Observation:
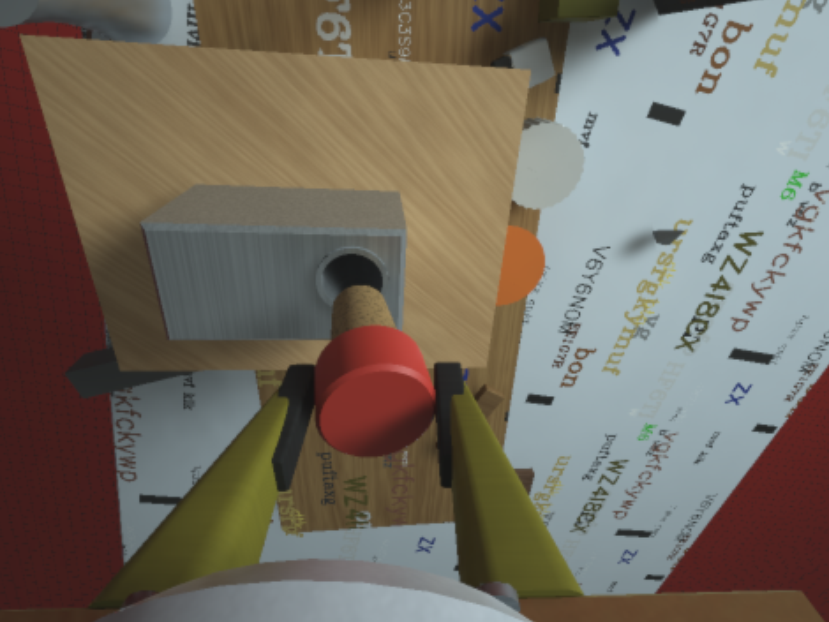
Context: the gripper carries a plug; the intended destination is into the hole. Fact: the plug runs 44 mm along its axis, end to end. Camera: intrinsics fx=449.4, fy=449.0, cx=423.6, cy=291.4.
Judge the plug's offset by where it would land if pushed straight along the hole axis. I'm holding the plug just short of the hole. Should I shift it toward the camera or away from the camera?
I should shift it toward the camera.
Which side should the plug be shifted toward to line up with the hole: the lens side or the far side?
the lens side
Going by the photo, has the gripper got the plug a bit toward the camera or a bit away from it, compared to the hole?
A bit away from the camera, 3.3 mm.
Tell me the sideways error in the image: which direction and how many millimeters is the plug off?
Right, 2.7 mm
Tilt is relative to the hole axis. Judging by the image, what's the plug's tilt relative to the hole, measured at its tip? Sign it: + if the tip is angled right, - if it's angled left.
-6.7°
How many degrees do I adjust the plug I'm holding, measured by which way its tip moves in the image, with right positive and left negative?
6.7°
